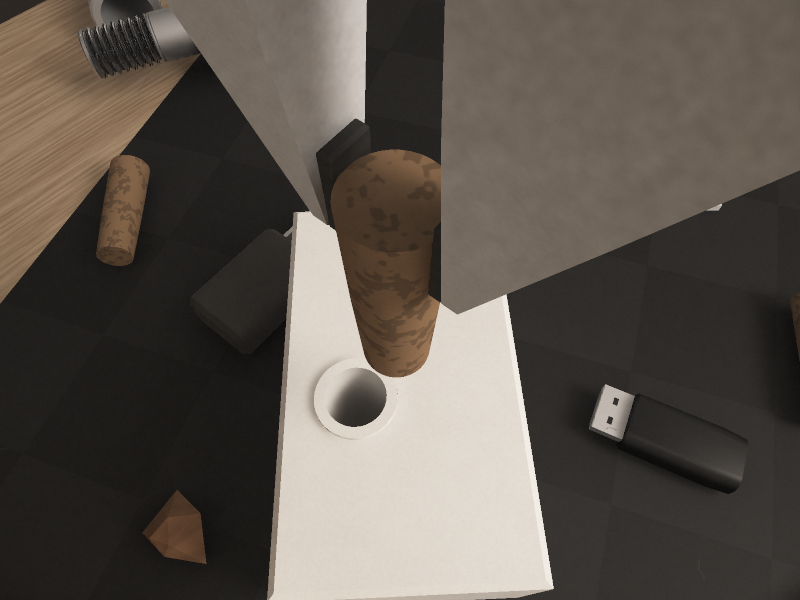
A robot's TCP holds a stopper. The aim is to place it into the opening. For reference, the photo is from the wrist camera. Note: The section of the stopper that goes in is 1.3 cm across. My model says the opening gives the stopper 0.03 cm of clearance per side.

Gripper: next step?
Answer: Tilt the stopper's upper end 3° away from the viewer, pivoting on its tip. Shift the stopper 9.5 mm to the left and 2.8 mm away from the viewer. Then guide it straight in.
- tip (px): (396, 345)
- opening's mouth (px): (355, 396)
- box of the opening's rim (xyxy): [324, 367, 386, 426]
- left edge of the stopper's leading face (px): (363, 351)
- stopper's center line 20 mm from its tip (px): (395, 291)
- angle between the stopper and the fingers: 0°
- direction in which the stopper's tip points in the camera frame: [0.00, 0.46, 0.89]
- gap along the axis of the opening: 27.3 mm
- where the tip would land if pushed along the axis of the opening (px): (401, 400)
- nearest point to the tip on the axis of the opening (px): (340, 341)
